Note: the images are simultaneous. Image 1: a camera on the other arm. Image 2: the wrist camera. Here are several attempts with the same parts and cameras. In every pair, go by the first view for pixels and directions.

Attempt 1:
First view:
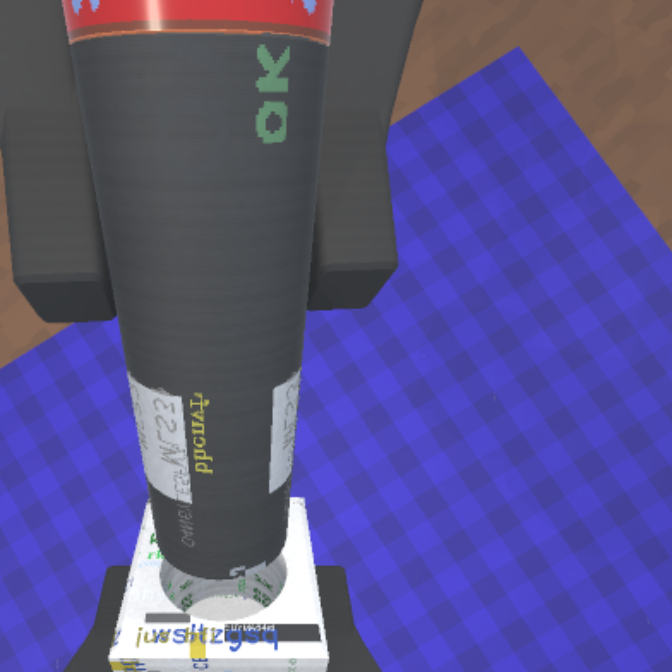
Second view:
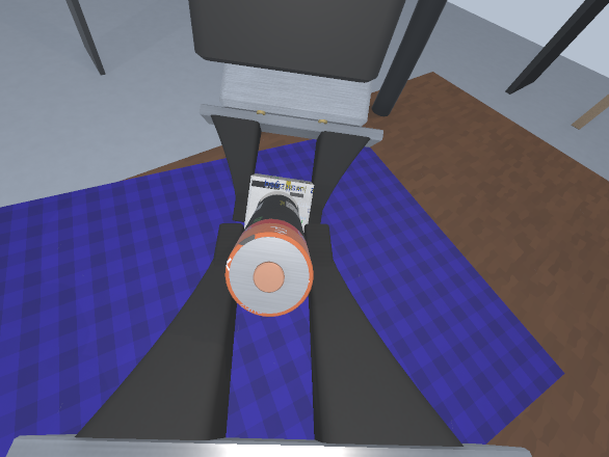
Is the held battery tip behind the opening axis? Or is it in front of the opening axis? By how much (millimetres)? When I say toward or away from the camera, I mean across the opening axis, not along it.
0.0 mm
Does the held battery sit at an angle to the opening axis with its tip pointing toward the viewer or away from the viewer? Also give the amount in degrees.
0.0°
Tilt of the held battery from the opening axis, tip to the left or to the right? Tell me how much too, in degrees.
0.0°

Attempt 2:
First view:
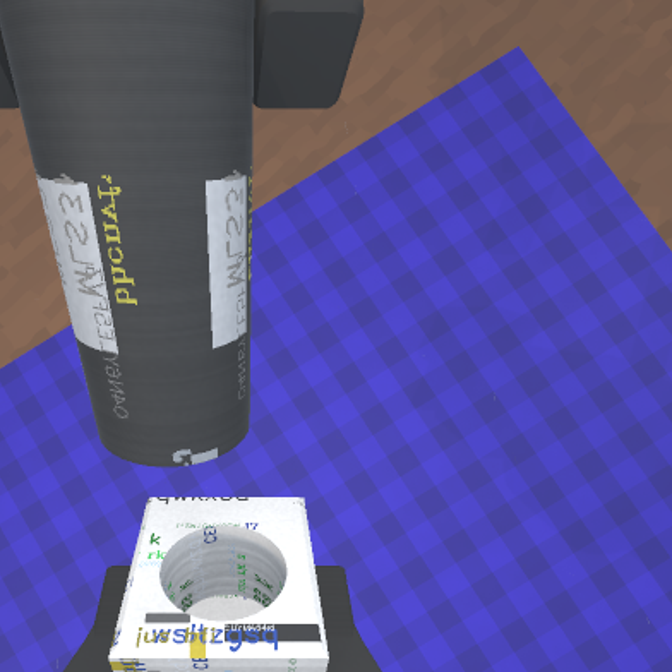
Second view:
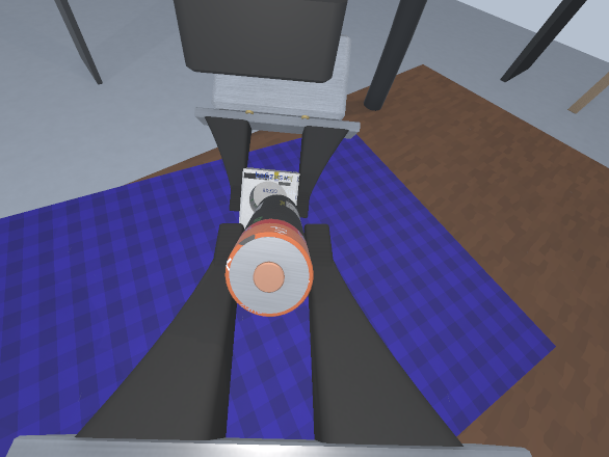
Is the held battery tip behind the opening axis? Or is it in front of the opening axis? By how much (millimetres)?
3.7 mm behind
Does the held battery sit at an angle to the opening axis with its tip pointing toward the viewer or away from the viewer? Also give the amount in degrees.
0.1° away
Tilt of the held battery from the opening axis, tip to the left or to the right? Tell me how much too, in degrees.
0.0°
